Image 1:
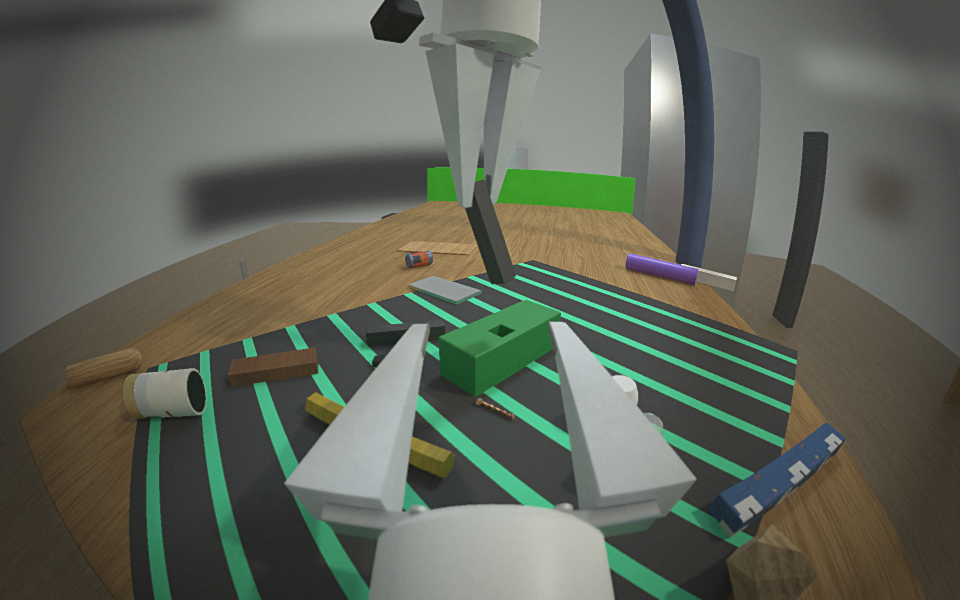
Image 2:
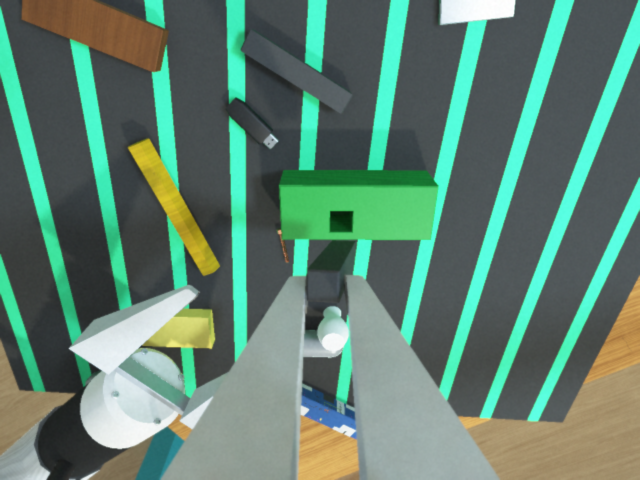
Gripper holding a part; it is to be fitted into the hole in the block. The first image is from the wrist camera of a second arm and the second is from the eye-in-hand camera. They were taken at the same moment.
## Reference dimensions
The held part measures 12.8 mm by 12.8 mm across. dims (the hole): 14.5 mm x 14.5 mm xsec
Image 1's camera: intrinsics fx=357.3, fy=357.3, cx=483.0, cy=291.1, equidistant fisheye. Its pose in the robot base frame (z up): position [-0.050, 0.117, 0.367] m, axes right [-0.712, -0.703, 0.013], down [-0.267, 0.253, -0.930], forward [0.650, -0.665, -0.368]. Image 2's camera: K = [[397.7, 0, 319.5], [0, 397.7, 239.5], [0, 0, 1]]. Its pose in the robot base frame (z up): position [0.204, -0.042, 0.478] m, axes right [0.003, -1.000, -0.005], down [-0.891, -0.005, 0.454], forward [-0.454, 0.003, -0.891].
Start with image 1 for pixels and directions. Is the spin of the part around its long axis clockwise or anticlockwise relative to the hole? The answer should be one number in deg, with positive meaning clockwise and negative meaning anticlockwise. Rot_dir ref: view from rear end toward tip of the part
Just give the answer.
-1
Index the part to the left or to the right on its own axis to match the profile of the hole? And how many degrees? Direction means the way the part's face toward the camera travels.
Left, 1 degree
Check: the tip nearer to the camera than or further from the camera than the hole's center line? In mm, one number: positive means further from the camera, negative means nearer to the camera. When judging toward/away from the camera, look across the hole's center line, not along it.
-1
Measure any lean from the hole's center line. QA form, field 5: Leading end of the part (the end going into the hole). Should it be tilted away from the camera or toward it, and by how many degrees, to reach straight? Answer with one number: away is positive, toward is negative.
4°
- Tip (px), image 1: [503, 280]
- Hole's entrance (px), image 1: [501, 330]
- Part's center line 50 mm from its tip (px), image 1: [480, 210]
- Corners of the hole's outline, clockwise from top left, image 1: [486, 330], [500, 323], [515, 330], [501, 337]
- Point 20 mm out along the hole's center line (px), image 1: [502, 304]
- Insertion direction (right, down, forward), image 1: [-0.01, 0.93, 0.37]
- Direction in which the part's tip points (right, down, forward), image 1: [0.32, 0.91, 0.27]
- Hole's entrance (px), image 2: [341, 221]
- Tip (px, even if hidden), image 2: [343, 251]
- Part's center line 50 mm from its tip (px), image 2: [329, 274]
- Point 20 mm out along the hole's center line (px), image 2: [342, 235]
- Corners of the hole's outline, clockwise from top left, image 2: [329, 211], [353, 211], [352, 232], [329, 232]
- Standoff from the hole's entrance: 38 mm
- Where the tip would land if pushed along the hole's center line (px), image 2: [340, 223]
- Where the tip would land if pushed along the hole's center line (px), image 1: [501, 330]
